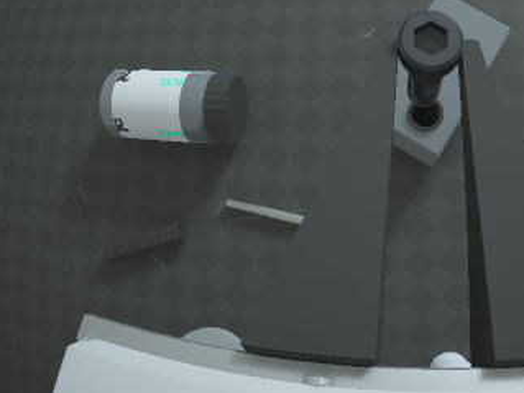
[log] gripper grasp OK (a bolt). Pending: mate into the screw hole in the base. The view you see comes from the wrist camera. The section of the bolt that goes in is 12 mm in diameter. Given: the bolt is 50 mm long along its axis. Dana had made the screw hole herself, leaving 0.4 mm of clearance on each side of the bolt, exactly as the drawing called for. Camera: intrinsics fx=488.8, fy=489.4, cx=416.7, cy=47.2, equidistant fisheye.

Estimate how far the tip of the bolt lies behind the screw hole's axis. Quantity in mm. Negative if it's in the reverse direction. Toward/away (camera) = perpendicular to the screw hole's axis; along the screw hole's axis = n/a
-1.7

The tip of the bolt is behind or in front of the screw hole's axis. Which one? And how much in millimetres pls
1.7 mm in front

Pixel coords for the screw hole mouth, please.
(425, 112)

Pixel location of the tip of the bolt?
(423, 92)

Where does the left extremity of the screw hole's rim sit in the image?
(411, 110)

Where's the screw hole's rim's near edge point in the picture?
(423, 126)

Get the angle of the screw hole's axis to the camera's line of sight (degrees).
15

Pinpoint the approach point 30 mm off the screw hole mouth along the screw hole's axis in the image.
(429, 92)

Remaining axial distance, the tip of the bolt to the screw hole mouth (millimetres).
Hard to tell at this size: roughly 32 to 54 mm. A closer look would settle it.

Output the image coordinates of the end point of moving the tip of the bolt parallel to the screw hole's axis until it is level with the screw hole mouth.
(419, 115)

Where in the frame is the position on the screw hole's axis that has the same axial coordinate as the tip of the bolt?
(430, 89)
